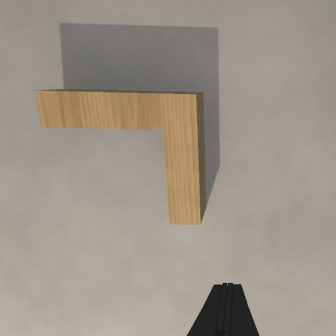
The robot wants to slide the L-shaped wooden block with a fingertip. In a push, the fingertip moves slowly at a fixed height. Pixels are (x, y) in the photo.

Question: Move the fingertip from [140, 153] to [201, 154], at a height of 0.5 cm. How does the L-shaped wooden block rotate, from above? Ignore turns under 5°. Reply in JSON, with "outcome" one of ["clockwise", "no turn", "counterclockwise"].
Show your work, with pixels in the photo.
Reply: In the photo, it goes mostly right.
The center of mass is at [152, 135]. Projected to the push's height, it's at [156, 132].
The push's line passes below the center of mass.
Pushing right, below the center of mass, turns it counterclockwise.
Answer: {"outcome": "counterclockwise"}
